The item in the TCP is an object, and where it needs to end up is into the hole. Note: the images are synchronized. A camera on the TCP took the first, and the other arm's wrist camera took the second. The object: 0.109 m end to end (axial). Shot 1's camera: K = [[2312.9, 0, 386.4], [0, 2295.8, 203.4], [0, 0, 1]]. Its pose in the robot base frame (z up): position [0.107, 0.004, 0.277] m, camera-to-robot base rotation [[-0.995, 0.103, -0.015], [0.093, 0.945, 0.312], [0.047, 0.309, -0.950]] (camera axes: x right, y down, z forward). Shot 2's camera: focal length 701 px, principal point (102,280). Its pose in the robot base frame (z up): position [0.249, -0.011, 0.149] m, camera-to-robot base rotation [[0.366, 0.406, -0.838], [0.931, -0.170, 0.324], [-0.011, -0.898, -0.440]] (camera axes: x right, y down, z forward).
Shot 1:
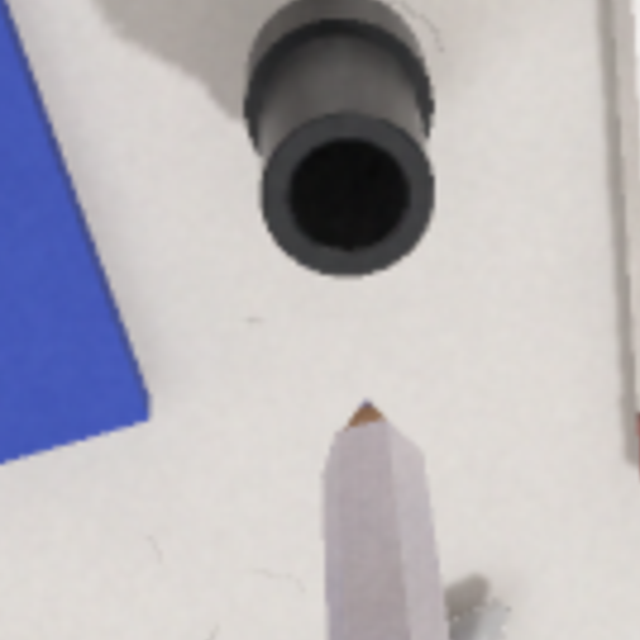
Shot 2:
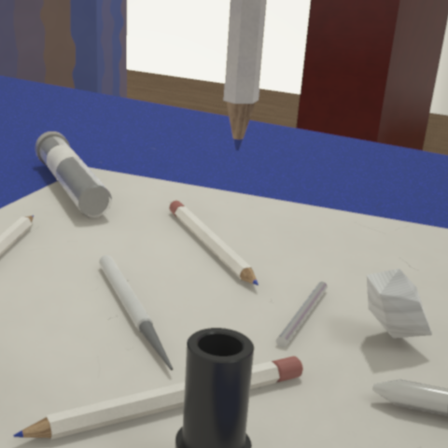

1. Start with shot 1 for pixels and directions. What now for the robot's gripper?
It's lined up and straight, so guide it straight in.
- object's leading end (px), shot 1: (366,405)
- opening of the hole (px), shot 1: (348,196)
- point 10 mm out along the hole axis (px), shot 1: (351,227)
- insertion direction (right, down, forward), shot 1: [-0.05, -0.31, 0.95]
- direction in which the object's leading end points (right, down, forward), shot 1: [-0.04, -0.31, 0.95]
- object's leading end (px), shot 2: (237,150)
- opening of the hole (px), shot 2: (220,343)
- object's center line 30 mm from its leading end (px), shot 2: (247,17)
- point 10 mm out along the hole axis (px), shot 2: (222,311)
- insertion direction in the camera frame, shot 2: [0.01, 0.90, 0.44]
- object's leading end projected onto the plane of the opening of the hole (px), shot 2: (222,343)
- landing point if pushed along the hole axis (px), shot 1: (346,202)
